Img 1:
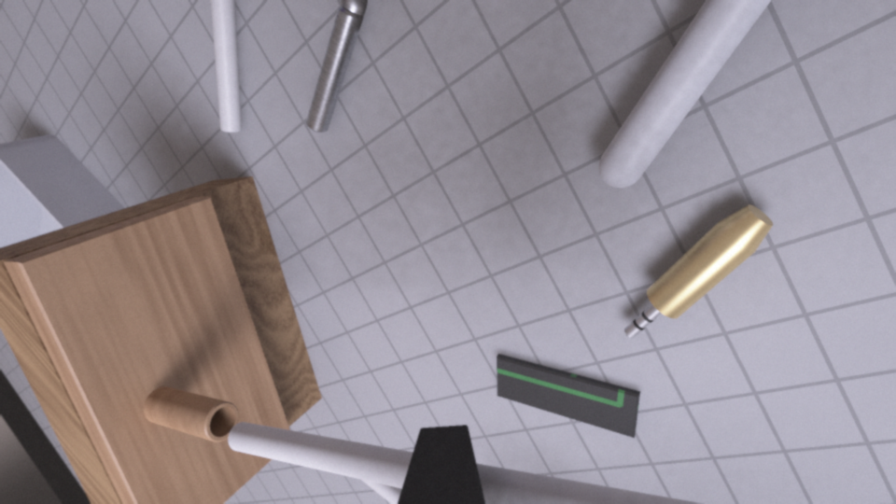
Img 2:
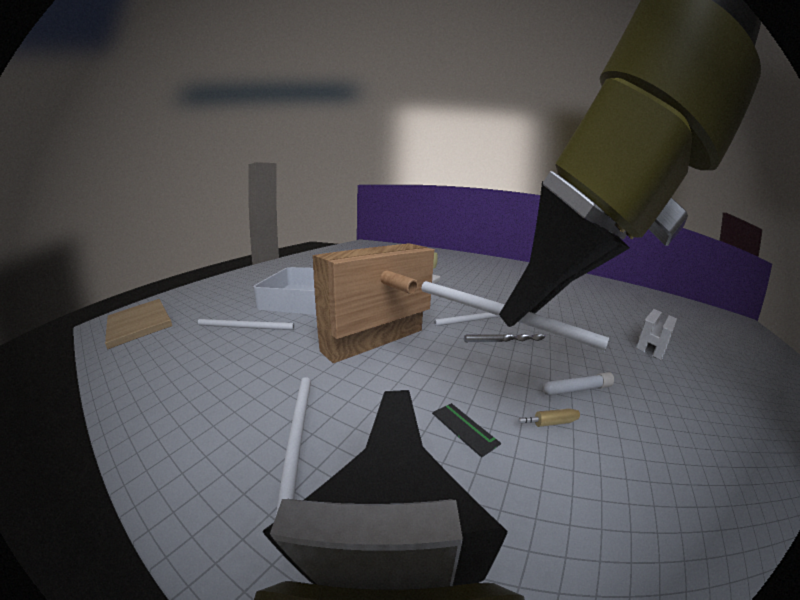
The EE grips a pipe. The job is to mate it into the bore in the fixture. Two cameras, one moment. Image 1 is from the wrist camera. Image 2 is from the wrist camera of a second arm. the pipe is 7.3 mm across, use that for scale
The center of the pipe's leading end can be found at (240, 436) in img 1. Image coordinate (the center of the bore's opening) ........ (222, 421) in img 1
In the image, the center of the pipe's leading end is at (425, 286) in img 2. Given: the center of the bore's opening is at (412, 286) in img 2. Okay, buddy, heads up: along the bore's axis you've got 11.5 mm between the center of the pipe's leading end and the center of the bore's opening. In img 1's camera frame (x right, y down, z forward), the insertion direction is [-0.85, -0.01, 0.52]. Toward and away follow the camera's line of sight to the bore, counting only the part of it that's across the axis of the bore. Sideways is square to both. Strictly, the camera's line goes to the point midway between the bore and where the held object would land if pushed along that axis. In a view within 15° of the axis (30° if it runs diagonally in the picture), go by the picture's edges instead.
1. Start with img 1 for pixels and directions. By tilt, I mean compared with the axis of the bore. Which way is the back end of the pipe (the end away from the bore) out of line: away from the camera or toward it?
Toward it

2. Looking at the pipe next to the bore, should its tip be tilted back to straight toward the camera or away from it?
Its tip should be tilted back toward the camera.

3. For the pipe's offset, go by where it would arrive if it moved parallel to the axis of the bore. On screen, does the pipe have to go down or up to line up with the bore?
Up

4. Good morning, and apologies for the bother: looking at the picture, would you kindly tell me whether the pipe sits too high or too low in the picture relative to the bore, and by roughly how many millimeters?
Too low, by 2.3 mm

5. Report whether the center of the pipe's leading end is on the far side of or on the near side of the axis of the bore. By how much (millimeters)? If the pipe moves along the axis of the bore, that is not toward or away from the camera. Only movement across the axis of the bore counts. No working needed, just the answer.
near side, 2.1 mm
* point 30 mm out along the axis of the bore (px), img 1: (298, 442)
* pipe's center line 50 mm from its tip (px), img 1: (385, 465)
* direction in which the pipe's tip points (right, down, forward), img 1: [-0.83, 0.06, 0.55]
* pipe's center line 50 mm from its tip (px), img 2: (490, 306)
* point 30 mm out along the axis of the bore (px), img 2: (445, 298)
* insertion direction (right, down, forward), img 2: [-0.66, -0.29, 0.69]
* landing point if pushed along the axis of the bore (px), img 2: (413, 282)
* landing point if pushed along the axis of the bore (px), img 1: (213, 428)

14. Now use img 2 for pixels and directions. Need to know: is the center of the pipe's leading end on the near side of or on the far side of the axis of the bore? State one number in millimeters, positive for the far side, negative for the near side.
-1.1

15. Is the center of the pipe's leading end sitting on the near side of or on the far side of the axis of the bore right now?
near side

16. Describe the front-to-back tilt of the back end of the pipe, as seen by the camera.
Leaning away from the camera
